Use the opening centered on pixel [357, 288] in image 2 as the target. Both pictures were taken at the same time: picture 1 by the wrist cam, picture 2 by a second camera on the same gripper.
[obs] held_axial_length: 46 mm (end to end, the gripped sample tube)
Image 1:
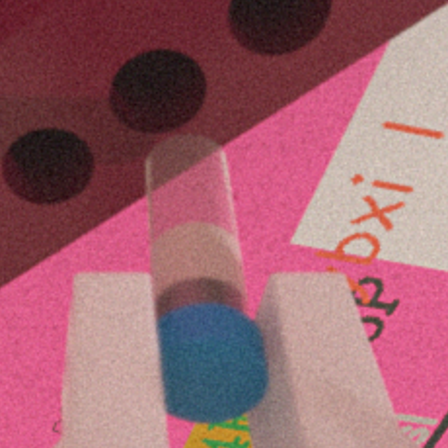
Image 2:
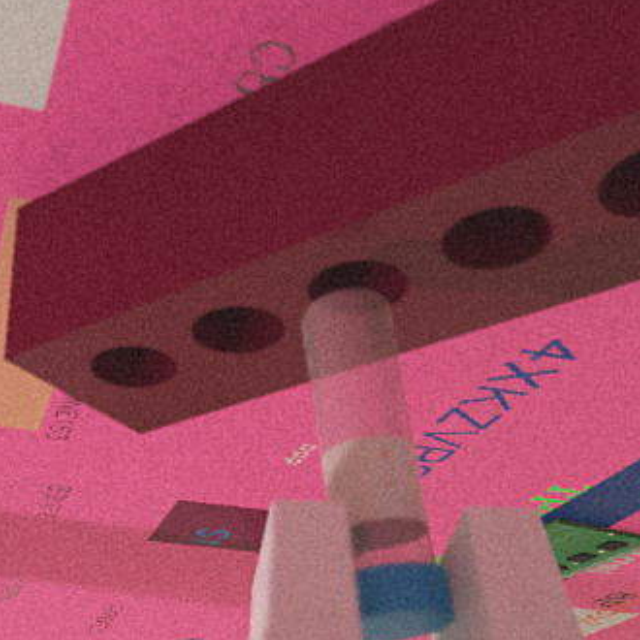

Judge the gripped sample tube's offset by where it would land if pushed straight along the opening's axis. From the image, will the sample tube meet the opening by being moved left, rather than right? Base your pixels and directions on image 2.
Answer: No
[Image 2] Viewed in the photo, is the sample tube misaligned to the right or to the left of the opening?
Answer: Left
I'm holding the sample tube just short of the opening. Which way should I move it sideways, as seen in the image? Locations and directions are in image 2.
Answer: Right.
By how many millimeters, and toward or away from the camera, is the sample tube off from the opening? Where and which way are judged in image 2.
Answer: 8.3 mm toward the camera.
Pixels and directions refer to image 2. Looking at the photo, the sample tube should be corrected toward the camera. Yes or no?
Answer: No
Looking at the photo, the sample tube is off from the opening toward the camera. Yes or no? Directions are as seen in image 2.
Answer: Yes
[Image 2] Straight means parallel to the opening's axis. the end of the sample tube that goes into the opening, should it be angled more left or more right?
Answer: right
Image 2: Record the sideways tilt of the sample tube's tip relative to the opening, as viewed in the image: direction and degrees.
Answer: Left, 5°
